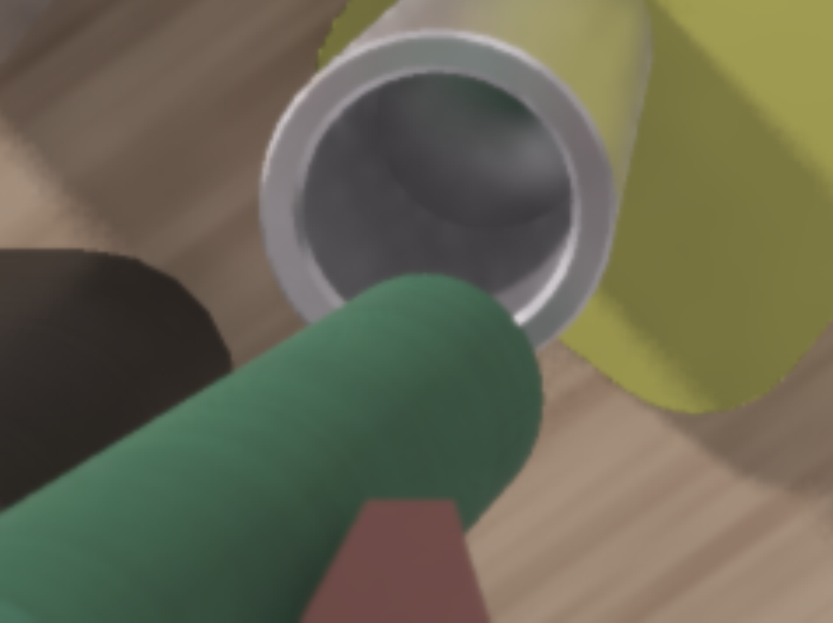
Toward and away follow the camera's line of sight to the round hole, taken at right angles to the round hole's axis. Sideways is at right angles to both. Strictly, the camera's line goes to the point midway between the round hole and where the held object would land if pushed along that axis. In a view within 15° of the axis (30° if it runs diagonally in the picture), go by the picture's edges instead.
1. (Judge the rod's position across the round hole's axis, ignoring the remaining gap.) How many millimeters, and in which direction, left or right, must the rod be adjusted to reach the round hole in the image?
5.2 mm, left

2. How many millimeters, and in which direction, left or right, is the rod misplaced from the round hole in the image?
5.2 mm, right

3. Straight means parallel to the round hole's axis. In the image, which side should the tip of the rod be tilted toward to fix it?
Left

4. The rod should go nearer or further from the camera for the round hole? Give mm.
Nearer, 8.3 mm.

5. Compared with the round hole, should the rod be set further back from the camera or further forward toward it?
Further forward

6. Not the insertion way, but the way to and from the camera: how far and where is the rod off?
8.3 mm too far from the camera
